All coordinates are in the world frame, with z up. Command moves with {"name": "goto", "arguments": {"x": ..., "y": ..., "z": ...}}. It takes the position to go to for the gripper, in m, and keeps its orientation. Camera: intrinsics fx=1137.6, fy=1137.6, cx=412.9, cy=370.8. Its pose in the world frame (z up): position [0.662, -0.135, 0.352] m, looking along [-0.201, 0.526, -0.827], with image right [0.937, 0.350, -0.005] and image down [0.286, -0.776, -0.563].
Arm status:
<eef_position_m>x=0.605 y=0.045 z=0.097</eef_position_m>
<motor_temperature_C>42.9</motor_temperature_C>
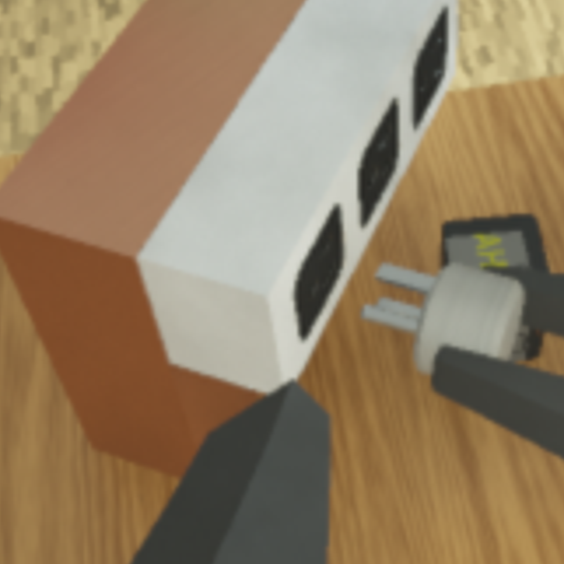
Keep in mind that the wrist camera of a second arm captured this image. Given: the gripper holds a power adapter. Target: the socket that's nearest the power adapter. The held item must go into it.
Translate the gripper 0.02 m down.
{"name": "goto", "arguments": {"x": 0.605, "y": 0.045, "z": 0.077}}
